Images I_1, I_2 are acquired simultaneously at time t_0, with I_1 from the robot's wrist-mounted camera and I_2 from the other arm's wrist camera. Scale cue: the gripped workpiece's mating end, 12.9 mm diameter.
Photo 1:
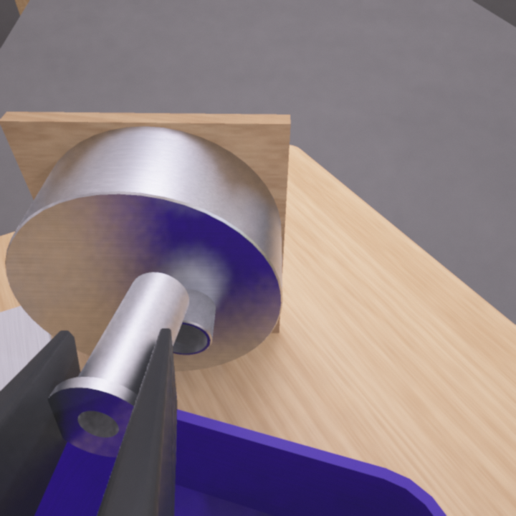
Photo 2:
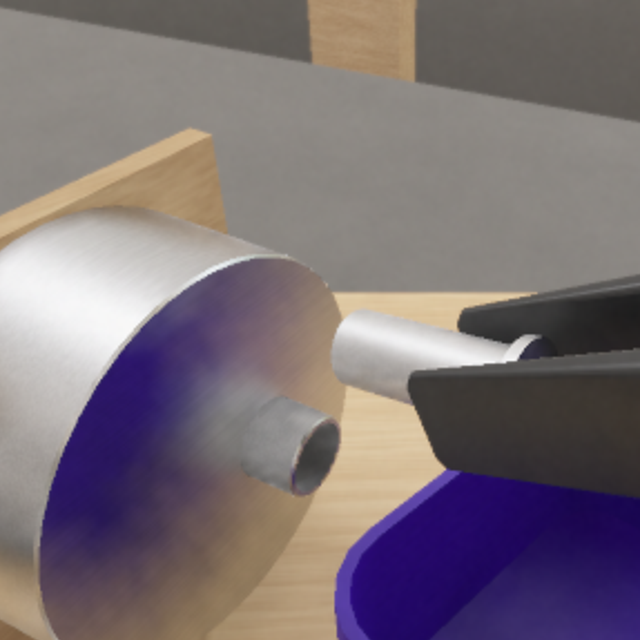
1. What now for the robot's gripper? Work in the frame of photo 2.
Tilt the gripped workpiece's tail end 2.9 degrees down in the image and 12.2 degrees farther from the camera, pivoting on its leading end. Move the gripped workpiece 21 mm down in the image and 23 mm farther from the camera. Then guide it straight in.
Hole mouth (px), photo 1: (181, 339)
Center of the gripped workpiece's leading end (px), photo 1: (160, 296)
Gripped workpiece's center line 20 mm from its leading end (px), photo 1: (126, 366)
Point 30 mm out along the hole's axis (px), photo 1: (163, 446)
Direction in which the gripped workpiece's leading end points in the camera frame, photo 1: [0.12, -0.56, 0.82]
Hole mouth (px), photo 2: (317, 457)
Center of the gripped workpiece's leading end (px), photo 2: (358, 347)
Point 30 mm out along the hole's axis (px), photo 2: (456, 516)
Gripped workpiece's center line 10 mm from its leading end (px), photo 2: (407, 361)
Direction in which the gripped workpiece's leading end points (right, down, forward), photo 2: [-0.85, -0.24, 0.46]
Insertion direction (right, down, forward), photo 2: [-0.90, -0.34, 0.27]
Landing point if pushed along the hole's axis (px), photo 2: (306, 328)
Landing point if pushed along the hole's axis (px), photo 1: (167, 263)
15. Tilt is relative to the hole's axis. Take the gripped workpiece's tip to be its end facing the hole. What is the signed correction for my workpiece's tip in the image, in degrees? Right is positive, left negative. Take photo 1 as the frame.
-8.4°
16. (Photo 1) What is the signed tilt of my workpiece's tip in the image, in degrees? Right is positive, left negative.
8.4°
